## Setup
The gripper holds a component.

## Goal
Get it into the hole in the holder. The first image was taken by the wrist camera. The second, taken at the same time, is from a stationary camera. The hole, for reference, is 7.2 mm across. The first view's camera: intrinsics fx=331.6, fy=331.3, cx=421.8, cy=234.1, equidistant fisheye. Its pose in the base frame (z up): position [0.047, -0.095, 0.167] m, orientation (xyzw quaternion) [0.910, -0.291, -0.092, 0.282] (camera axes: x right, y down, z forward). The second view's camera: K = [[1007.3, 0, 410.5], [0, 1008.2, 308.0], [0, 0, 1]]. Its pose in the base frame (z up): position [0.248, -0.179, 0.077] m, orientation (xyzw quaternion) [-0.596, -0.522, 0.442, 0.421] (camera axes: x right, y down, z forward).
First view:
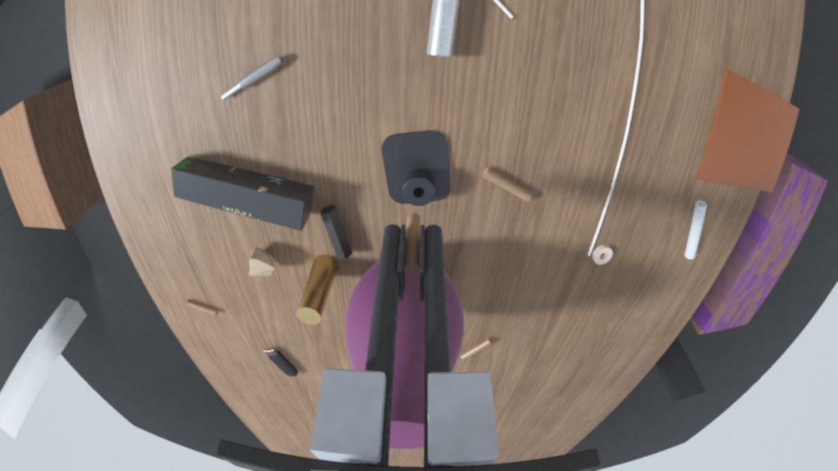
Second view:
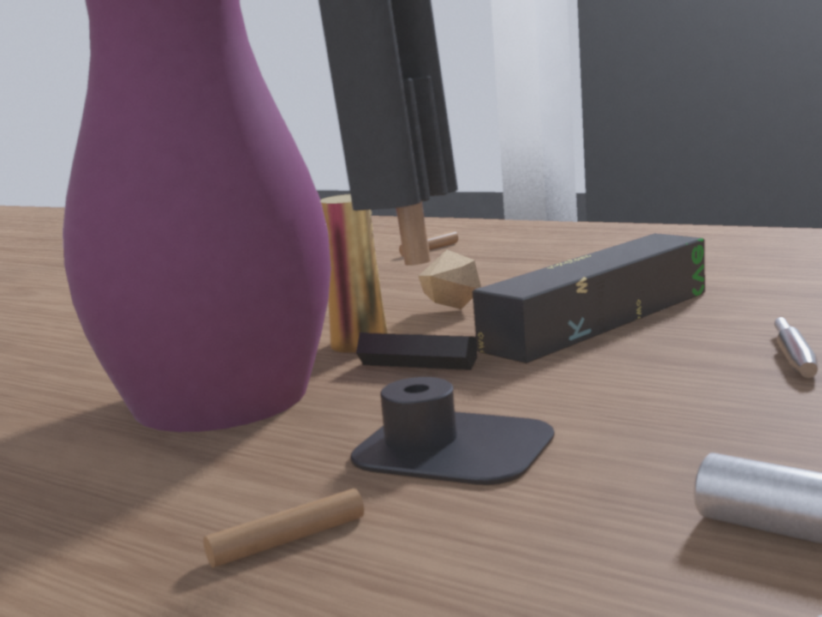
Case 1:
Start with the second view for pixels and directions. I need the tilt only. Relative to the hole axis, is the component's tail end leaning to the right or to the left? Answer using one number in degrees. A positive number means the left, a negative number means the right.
4

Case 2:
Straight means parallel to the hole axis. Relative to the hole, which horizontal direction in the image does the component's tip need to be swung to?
Left

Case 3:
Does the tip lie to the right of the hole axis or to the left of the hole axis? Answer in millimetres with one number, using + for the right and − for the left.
3

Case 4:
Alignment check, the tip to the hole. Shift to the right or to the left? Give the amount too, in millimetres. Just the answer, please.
3 mm left
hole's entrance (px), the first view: (418, 192)
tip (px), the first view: (414, 218)
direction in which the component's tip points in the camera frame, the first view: [0.01, -0.63, 0.78]
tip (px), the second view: (417, 262)
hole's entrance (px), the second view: (416, 388)
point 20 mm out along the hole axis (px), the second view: (410, 317)
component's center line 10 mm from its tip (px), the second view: (411, 225)
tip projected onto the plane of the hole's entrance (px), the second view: (428, 387)
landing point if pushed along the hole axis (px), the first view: (415, 188)

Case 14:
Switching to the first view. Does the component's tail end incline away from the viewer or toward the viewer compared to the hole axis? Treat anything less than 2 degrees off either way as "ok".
away
